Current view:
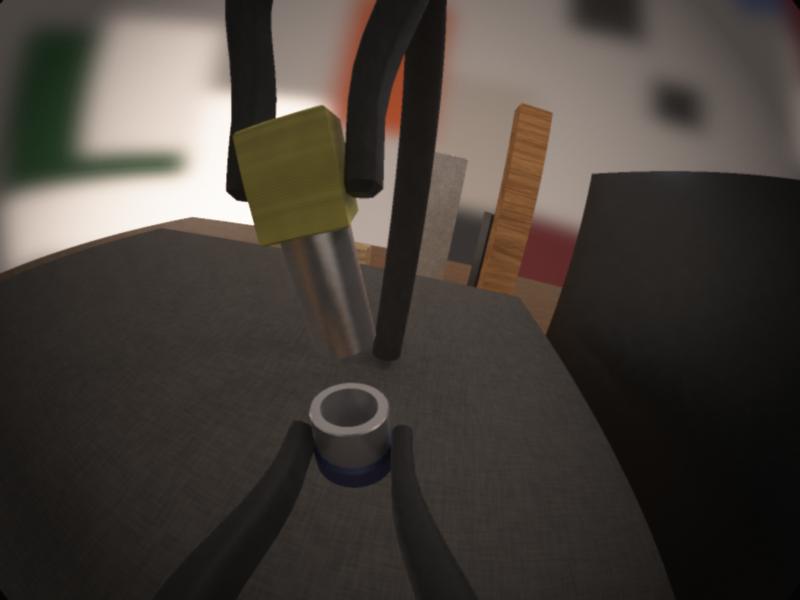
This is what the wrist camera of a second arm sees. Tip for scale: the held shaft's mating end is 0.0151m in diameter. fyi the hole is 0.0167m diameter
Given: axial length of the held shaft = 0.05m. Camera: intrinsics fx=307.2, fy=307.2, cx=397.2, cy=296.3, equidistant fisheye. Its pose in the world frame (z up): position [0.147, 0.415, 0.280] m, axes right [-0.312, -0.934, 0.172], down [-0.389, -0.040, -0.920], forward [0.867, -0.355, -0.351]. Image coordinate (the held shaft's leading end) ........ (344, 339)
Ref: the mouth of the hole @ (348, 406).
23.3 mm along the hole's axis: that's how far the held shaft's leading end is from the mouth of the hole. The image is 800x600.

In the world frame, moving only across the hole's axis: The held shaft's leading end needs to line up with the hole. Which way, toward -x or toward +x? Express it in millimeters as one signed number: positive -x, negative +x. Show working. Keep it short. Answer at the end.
Move to the right ≈ -0.7 mm, along [-0.12, -0.98, 0.17]
Move further from the camera ≈ 2.4 mm, along [0.99, -0.12, -0.02]
x: -0.7 × -0.12 + 2.4 × 0.99 = 2.5 mm
Answer: -2.5
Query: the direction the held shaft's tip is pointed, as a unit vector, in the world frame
[-0.04, -0.34, -0.94]
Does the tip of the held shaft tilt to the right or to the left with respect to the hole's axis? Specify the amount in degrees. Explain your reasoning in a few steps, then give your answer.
Tip at (344, 339)
30 mm back along its center line: (310, 214)
If it were straight, that would be at (336, 210)
The difference has a component of 26.2 px to the left
At about 4.85 px/mm, that's 26.2 / 4.85 = 5.4 mm
Its tail end leans asin(5.4 / 30) = 10° that way, so its tip points to the right
Answer: Right, 10°
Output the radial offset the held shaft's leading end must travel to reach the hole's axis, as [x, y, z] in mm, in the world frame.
[2.4, 0.4, -0.2]
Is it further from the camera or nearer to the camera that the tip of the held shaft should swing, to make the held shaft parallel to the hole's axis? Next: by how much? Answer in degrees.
Nearer, 1°
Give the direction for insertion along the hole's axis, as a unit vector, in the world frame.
[-0.04, -0.17, -0.99]
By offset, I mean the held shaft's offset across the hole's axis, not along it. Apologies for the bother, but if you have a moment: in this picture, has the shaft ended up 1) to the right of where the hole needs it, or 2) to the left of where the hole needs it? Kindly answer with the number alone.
1
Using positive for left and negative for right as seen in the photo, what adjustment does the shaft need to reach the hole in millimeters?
+0.7 mm
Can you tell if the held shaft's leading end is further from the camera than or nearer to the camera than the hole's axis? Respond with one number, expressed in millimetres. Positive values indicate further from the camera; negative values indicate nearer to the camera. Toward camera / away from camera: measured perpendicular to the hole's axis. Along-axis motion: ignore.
-2.4
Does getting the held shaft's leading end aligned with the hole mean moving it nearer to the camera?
No
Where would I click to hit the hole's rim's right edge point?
(377, 403)
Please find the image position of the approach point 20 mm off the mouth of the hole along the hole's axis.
(342, 346)
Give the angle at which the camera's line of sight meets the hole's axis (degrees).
48°
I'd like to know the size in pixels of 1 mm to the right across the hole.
3.5
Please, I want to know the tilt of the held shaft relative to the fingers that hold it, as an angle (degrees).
17°
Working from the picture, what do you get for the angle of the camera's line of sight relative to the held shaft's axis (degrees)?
60°
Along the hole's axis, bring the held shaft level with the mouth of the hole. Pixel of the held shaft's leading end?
(352, 411)
